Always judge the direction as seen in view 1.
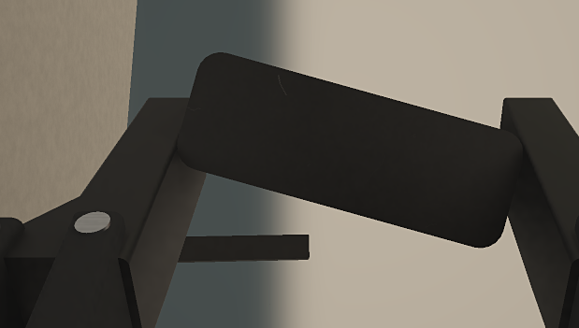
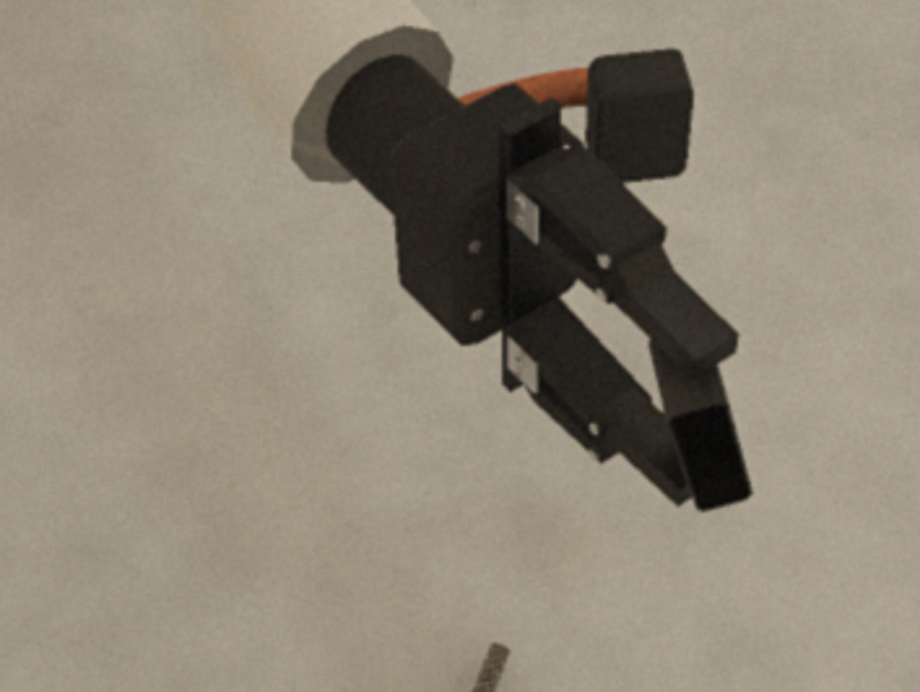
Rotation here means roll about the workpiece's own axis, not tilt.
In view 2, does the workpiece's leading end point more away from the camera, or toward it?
toward
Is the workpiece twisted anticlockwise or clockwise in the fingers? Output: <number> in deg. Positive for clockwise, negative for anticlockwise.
15.6
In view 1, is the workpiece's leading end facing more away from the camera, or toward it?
away
